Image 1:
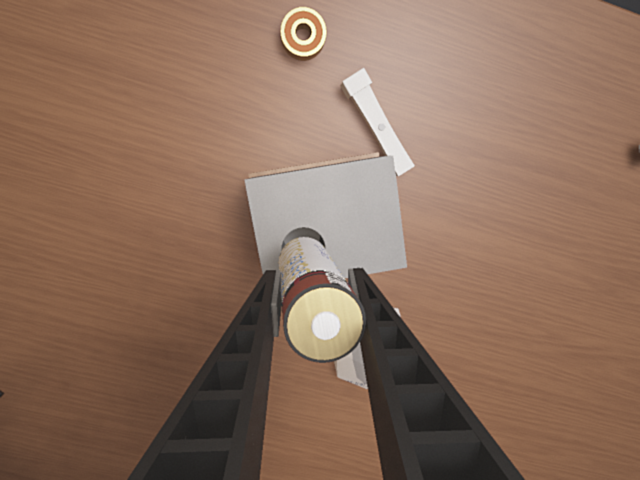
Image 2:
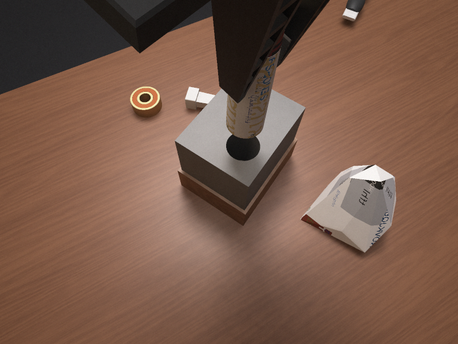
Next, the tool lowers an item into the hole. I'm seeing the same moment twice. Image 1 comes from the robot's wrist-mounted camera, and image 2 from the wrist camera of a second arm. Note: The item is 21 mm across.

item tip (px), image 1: (303, 261)
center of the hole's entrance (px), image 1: (303, 249)
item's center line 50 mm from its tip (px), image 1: (316, 299)
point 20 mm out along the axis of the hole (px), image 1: (305, 258)
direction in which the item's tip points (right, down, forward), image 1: [-0.11, -0.17, 0.98]
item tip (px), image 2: (244, 123)
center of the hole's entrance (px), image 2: (243, 145)
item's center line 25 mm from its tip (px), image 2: (249, 92)
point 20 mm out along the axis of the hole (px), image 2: (245, 128)
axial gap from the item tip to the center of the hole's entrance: 25.6 mm
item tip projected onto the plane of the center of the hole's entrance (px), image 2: (242, 146)
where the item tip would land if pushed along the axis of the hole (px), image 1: (301, 249)
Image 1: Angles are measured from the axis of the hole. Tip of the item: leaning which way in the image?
Left
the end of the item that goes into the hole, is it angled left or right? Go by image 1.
left
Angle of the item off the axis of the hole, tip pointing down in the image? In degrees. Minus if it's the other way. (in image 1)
1
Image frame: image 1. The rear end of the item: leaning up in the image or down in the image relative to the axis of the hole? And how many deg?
up, 1°
